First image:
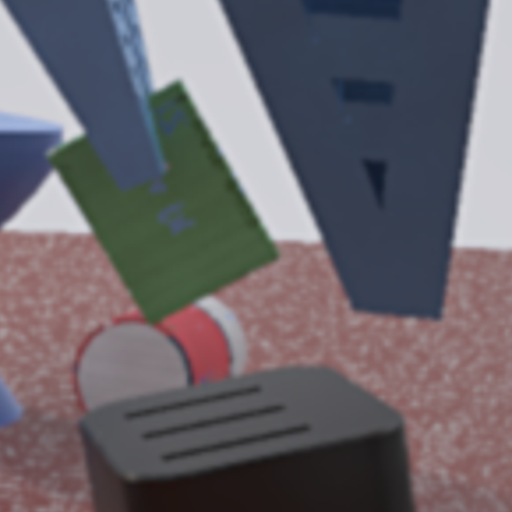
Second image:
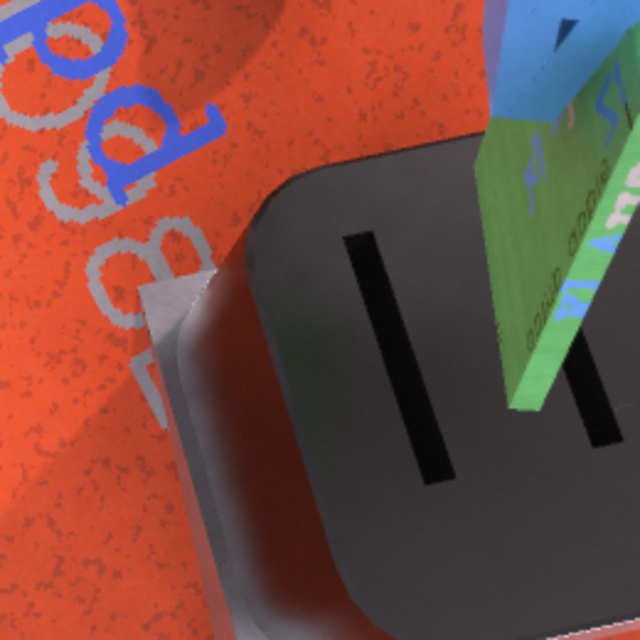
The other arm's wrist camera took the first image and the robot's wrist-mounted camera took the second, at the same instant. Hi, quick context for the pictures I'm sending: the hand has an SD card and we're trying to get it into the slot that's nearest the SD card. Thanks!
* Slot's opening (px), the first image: (236, 442)
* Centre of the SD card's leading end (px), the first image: (215, 291)
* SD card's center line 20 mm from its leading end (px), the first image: (151, 183)
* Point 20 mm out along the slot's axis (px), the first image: (218, 323)
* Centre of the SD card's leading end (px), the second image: (503, 281)
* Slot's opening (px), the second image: (397, 354)
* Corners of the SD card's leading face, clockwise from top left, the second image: (473, 167), (500, 168), (538, 412), (507, 410)
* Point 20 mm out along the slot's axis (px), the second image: (476, 296)
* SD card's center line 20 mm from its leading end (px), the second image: (574, 98)
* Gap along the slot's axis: 25.2 mm
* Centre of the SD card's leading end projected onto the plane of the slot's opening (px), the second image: (399, 357)
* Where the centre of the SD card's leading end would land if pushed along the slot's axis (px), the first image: (238, 442)

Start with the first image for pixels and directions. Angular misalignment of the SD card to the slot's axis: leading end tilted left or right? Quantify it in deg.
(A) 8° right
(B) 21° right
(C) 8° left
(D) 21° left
B

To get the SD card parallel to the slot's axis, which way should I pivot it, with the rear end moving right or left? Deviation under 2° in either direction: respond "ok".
Right

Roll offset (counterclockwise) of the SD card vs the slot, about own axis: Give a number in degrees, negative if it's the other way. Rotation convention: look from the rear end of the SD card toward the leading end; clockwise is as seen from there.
-19

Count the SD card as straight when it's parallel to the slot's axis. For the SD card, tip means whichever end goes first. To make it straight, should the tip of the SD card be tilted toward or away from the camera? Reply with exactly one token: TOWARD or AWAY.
TOWARD

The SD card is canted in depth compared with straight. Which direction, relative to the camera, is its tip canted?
Away from the camera

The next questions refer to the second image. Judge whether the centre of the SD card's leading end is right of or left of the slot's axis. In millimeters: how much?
Right, 0.2 mm

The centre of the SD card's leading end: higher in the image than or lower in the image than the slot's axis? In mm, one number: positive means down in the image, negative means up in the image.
0.3

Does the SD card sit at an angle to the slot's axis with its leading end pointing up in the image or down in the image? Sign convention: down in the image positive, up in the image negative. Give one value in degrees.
21

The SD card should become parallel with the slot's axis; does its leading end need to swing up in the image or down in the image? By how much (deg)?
Up, 21°
